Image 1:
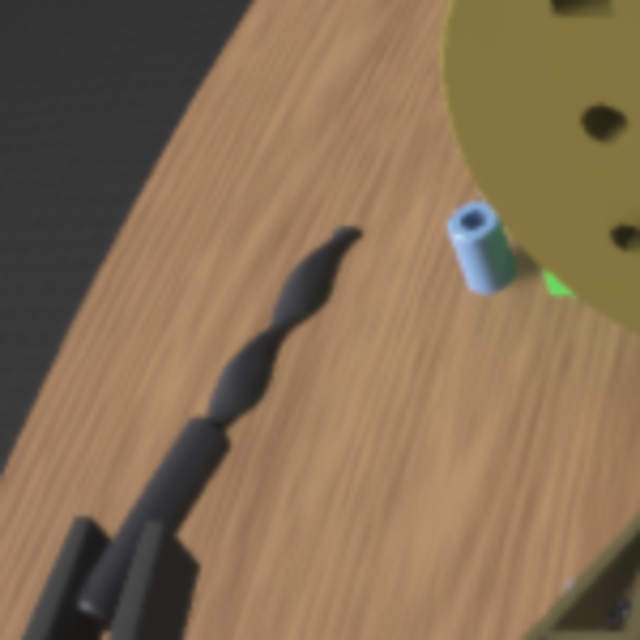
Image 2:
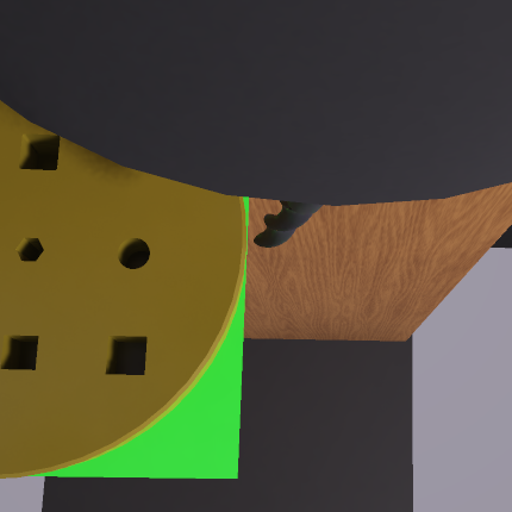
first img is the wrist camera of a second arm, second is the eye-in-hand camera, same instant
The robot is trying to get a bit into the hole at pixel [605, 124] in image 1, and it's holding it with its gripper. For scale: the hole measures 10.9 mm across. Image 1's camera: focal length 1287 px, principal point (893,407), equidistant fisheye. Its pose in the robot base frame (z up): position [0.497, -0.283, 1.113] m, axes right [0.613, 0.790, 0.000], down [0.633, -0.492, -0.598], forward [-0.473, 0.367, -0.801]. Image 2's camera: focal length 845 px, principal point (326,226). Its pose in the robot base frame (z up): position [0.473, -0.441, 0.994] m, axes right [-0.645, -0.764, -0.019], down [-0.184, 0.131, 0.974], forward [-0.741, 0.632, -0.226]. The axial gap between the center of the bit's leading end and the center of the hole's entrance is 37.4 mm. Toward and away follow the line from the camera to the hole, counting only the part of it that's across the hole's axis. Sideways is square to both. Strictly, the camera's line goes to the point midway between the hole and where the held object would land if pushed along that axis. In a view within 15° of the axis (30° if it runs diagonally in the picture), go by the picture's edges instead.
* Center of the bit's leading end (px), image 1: (348,233)
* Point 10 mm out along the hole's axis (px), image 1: (591,156)
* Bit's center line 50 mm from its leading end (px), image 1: (216,424)
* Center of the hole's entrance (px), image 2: (133,253)
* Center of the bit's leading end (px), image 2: (268,237)
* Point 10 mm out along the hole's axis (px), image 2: (130,247)
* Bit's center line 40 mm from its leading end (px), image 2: (294,207)
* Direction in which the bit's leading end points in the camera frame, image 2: [-0.24, 0.21, 0.95]
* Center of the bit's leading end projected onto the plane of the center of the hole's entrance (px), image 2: (264,259)
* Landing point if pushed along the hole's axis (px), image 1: (416,112)
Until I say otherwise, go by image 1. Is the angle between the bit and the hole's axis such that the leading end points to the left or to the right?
Right
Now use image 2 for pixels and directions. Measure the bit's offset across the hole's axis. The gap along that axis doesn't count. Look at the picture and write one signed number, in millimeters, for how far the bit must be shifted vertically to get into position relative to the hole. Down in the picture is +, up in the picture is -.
-1.3 mm
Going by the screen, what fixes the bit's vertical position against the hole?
Bring it higher
